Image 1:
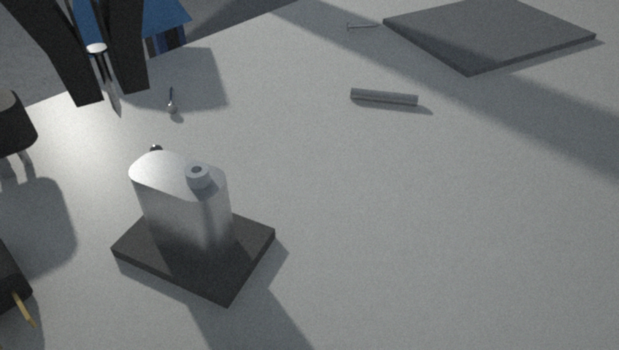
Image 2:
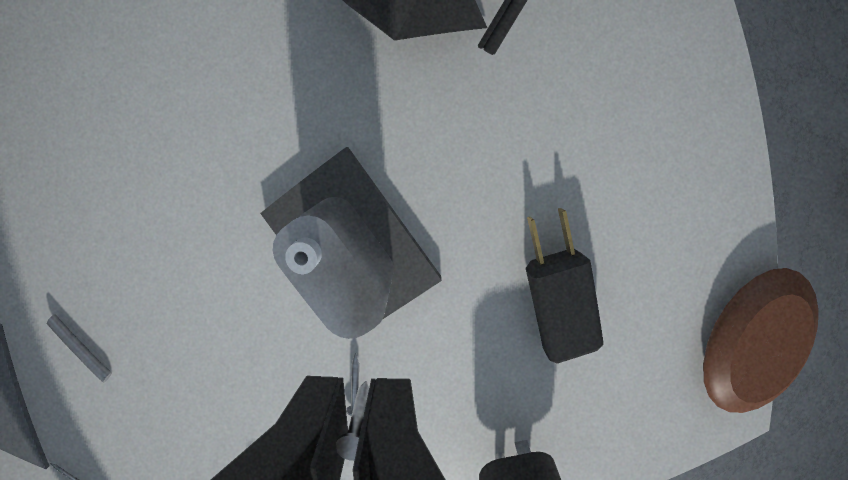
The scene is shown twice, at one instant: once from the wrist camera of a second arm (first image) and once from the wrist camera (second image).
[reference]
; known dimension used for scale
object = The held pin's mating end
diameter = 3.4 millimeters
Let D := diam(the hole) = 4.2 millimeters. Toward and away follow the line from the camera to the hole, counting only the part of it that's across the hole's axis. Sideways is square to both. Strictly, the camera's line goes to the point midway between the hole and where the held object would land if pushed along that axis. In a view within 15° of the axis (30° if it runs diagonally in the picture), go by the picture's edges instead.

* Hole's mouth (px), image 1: (196, 169)
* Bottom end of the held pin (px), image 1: (120, 117)
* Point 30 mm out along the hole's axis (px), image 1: (181, 103)
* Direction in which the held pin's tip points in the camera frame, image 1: [0.01, 0.74, 0.67]
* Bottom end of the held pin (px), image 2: (366, 381)
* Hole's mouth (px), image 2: (301, 258)
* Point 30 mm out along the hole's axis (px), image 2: (267, 293)
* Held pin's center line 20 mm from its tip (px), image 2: (357, 422)
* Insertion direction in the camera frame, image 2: [0.00, -0.23, 0.97]
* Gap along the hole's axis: 10 mm
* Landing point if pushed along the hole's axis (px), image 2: (369, 364)
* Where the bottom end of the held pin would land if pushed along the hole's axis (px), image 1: (127, 138)

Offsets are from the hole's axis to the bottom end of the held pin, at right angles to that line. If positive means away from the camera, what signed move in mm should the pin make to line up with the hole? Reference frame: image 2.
-21 mm

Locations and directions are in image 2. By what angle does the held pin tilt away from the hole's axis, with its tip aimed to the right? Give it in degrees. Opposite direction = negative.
0

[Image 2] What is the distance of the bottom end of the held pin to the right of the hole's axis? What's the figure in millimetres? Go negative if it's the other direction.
32

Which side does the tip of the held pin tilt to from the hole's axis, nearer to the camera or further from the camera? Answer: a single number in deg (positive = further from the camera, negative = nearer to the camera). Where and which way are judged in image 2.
0

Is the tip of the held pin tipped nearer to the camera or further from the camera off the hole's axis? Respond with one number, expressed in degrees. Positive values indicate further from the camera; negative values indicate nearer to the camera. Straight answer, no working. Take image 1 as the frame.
0
